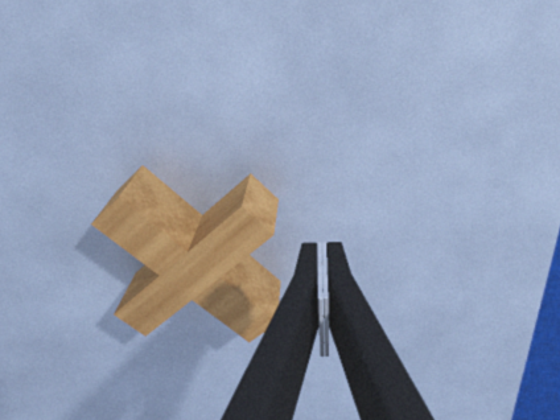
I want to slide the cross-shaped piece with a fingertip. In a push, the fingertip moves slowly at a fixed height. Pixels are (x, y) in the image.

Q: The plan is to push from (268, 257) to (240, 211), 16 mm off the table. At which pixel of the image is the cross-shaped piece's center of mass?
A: (197, 256)

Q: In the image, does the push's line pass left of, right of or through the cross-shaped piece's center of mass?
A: Right of it

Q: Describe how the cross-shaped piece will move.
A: It slides, and turns counterclockwise by about 25° (seen from above).
